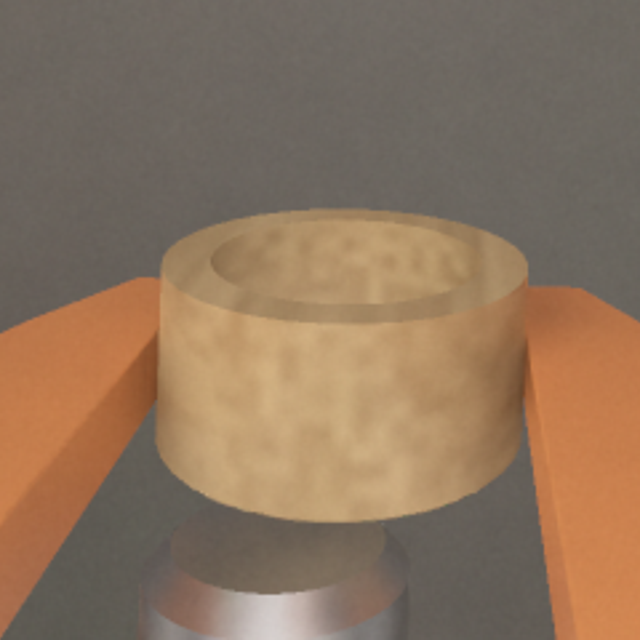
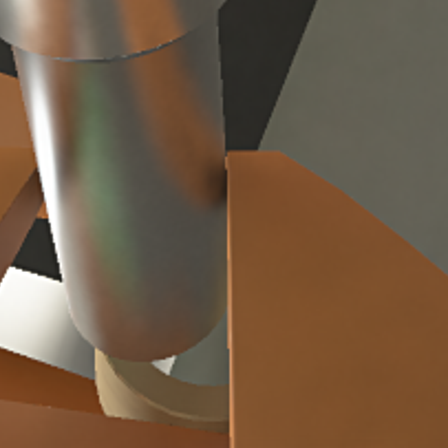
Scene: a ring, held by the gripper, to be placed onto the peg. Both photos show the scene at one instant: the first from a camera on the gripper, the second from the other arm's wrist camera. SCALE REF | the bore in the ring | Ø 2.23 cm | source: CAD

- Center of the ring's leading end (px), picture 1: [341, 422]
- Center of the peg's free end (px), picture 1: [279, 537]
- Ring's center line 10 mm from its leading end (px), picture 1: [346, 302]
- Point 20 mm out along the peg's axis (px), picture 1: [292, 269]
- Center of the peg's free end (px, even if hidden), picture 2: [151, 289]
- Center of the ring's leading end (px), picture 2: [209, 297]
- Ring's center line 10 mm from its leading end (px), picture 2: [205, 342]
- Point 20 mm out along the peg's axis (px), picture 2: [164, 382]
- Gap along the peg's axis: 6 mm
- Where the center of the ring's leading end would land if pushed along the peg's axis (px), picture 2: [206, 266]
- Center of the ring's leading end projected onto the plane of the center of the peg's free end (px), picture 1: [338, 503]

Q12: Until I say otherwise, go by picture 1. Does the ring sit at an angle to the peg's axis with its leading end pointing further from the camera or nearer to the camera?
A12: Further

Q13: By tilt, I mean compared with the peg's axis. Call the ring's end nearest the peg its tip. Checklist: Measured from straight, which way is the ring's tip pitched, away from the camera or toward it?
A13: The tip is pitched 5.8° away from the camera.

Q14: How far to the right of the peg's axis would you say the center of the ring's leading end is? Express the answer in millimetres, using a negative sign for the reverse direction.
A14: 5

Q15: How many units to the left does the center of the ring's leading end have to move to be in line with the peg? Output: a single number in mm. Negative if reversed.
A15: 5

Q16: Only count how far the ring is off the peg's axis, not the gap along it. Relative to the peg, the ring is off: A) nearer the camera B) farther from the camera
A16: B

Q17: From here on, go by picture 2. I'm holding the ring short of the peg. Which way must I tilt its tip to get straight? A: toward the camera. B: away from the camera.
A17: B

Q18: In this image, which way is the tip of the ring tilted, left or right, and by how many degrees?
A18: Right, 5.6 degrees
